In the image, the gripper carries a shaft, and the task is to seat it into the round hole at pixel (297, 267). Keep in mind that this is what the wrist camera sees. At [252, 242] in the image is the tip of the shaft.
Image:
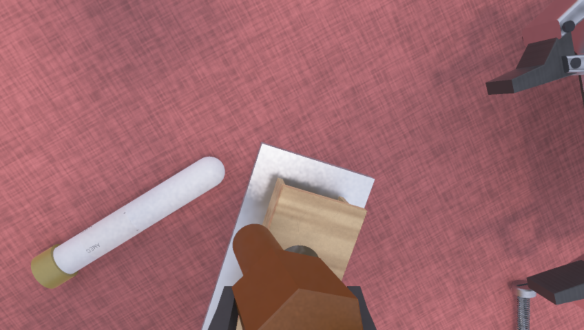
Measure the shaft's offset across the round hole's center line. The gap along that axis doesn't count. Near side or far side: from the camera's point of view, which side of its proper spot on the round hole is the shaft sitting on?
Near side

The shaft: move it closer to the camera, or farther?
Farther

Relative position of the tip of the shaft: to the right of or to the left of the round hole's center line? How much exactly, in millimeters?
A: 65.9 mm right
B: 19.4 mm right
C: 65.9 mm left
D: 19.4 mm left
D

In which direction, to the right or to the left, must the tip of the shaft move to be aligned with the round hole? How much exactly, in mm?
19.4 mm right
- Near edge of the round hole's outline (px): [293, 245]
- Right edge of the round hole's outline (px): [320, 261]
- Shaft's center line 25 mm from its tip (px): [263, 262]
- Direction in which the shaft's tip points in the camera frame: [-0.29, -0.17, 0.94]
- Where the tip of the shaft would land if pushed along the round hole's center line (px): [251, 237]
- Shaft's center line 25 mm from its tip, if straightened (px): [254, 264]
